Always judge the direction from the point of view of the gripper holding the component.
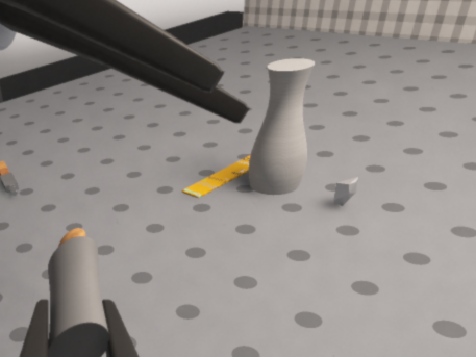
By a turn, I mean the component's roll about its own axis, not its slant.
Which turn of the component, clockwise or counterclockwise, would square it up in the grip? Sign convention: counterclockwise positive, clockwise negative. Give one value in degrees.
31.2

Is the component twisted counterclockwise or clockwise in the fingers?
Clockwise

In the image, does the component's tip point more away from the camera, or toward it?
Away
